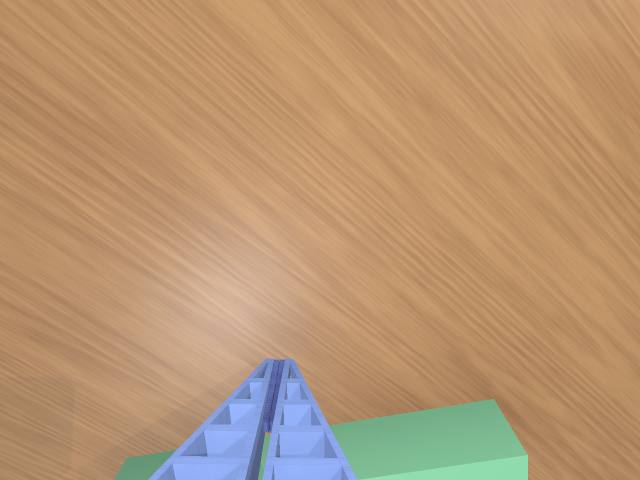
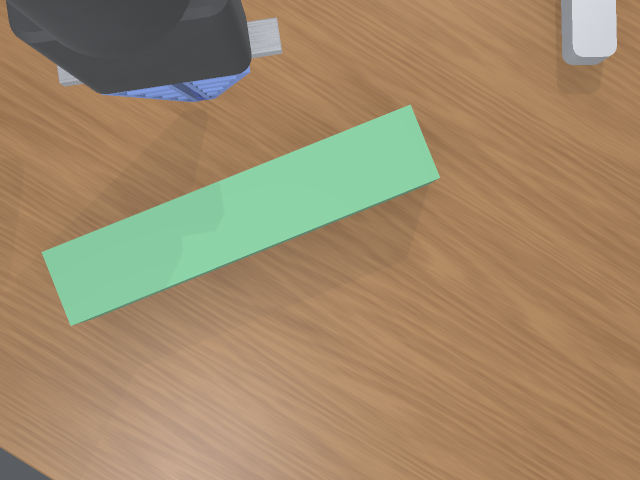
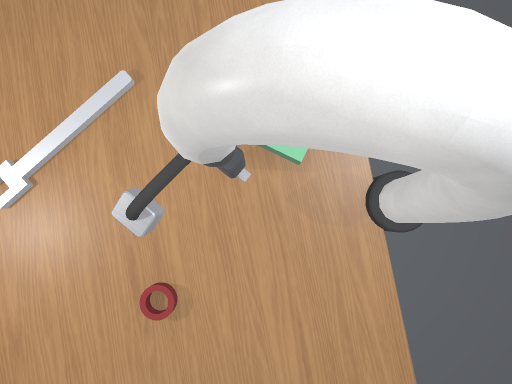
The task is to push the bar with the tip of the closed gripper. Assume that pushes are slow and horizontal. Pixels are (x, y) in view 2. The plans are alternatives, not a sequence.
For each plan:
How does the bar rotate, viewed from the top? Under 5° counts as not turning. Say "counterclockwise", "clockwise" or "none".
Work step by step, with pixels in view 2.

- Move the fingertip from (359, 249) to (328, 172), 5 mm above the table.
Center of mass: (244, 216)
Looking along the push, its line passes 48 mm right of the center of mass.
Pushing on the right turns it counterclockwise.
Answer: counterclockwise

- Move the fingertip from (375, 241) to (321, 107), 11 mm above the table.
Center of mass: (244, 216)
Looking along the push, its line passes 57 mm right of the center of mass.
Pushing on the right turns it counterclockwise.
Answer: counterclockwise

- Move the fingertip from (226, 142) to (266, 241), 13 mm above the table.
Center of mass: (244, 216)
Looking along the push, its line passes 5 mm left of the center of mass.
Pushing on the left turns it clockwise.
Answer: clockwise

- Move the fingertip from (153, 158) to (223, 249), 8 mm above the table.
Center of mass: (244, 216)
Looking along the push, its line passes 19 mm right of the center of mass.
Pushing on the right turns it counterclockwise.
Answer: counterclockwise
